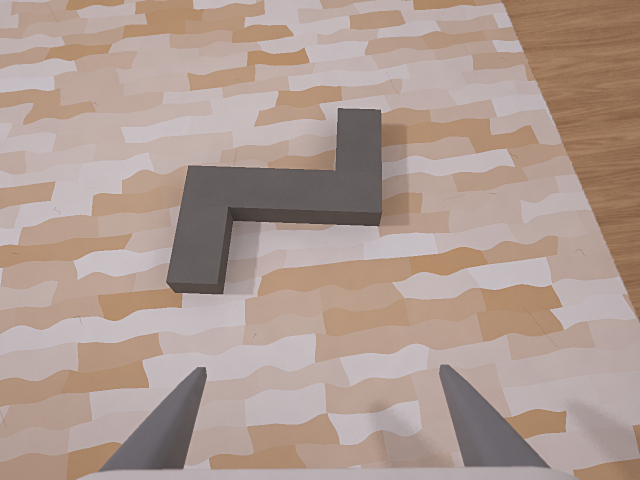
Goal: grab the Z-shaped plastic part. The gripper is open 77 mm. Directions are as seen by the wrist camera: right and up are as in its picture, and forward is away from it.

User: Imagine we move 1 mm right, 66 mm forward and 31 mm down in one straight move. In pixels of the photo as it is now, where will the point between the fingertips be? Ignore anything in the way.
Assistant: (323, 400)

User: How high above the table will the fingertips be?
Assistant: -15 mm

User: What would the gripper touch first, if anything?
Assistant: The table

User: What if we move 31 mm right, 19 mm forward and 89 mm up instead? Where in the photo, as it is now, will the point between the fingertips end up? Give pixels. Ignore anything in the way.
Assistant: (406, 115)

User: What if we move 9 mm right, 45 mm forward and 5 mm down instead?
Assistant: (342, 354)

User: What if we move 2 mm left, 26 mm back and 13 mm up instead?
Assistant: (314, 348)

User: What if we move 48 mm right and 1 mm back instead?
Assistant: (467, 371)
